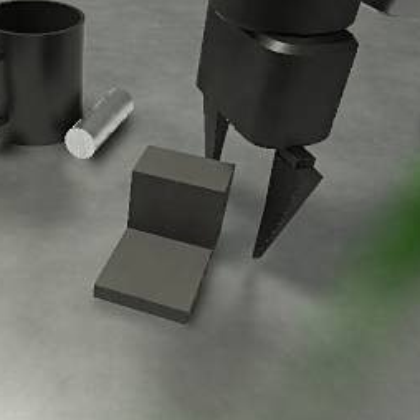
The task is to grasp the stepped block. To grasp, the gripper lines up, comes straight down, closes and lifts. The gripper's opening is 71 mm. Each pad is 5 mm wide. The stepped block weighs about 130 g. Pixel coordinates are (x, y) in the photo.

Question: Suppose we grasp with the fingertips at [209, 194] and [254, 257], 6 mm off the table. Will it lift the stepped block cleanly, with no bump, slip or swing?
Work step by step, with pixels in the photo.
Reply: Way in: clear.
Between the pads: nothing. They close 4 mm to the side of it.
Answer: No.
